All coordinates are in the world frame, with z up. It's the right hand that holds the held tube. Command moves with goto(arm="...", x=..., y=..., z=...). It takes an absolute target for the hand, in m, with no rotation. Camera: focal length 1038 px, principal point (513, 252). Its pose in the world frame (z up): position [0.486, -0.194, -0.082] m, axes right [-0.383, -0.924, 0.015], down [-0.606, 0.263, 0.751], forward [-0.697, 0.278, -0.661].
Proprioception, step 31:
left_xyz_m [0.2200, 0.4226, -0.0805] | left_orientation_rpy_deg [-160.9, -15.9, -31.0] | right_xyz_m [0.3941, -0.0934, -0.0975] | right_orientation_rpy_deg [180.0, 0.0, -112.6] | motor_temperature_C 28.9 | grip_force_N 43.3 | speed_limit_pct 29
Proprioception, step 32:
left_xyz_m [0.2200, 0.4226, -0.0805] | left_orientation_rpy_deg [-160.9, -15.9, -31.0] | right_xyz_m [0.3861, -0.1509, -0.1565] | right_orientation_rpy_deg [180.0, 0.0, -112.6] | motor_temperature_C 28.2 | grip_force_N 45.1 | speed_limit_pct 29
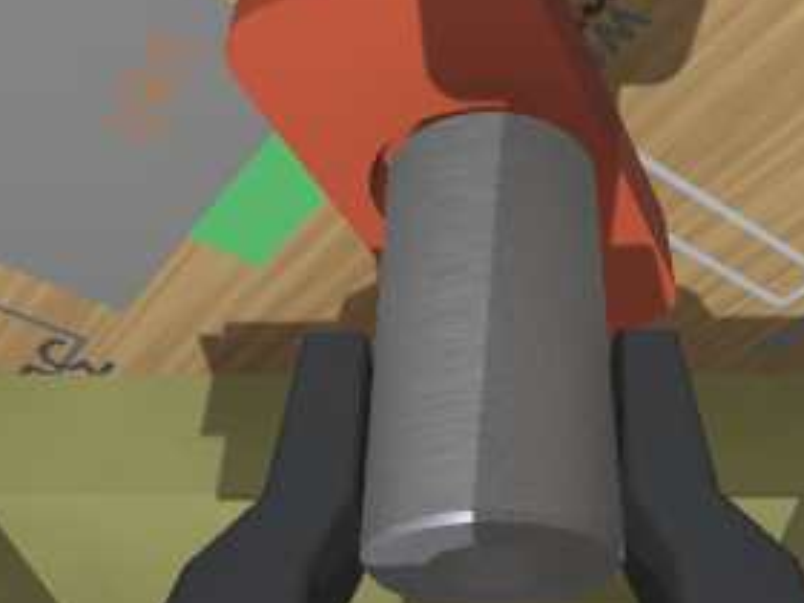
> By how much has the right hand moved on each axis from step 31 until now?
[-0.0080, -0.0575, -0.0590]

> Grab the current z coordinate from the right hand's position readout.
-0.1565 m
